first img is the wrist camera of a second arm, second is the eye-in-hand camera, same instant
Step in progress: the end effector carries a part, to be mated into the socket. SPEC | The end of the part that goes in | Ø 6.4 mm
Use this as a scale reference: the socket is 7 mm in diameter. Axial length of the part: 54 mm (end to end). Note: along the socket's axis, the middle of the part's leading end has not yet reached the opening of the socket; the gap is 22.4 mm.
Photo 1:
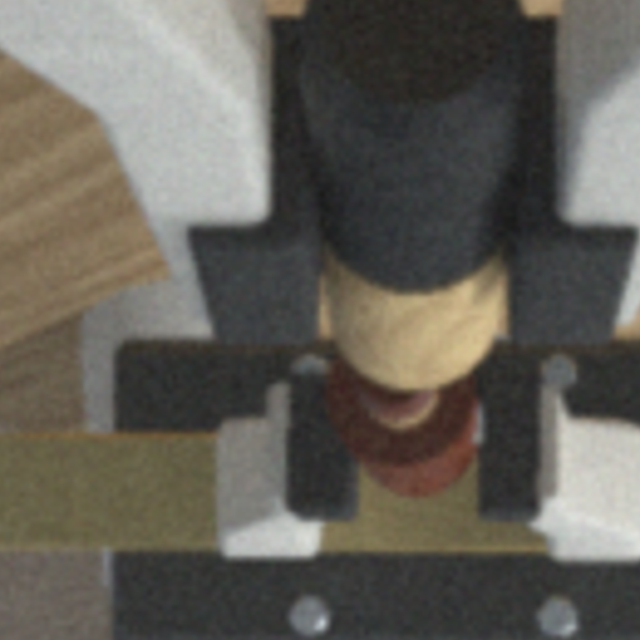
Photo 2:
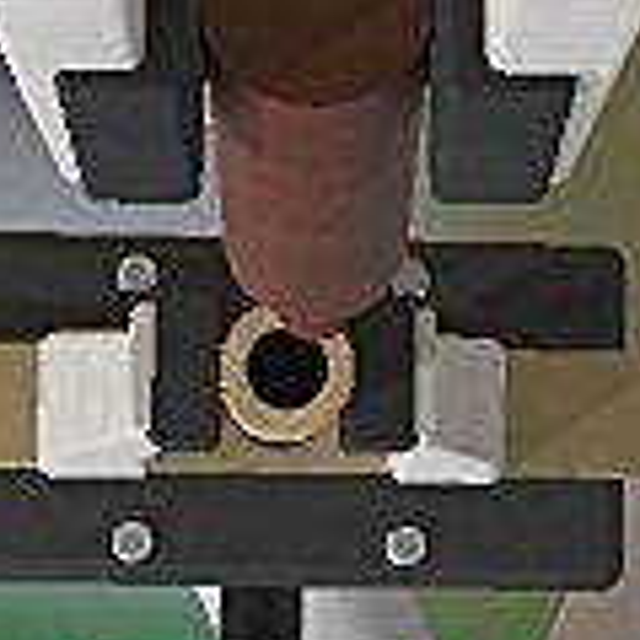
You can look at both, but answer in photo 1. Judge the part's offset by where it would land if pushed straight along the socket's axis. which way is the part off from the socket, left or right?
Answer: left

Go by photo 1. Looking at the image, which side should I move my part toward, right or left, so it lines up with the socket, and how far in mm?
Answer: Right, 1.6 mm

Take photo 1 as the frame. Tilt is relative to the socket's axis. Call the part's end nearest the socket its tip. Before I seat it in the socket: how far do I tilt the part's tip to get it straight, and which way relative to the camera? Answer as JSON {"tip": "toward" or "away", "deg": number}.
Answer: {"tip": "away", "deg": 12.1}

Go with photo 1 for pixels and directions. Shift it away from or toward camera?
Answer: Toward

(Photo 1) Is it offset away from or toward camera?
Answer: Away

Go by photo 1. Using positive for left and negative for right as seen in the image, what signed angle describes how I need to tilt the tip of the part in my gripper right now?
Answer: -2.3°

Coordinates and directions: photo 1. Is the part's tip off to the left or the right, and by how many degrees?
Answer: The left, 2.3°
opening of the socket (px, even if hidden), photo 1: (413, 307)
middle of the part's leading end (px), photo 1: (392, 368)
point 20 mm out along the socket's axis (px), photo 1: (413, 401)
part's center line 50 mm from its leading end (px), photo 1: (414, 431)
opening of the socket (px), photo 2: (286, 368)
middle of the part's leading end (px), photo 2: (315, 303)
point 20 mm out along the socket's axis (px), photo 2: (292, 351)
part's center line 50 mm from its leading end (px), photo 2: (316, 29)
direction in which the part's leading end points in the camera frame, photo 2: [-0.02, 0.24, 0.97]
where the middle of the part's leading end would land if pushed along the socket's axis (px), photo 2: (307, 328)
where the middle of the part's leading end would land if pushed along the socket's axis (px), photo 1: (388, 258)
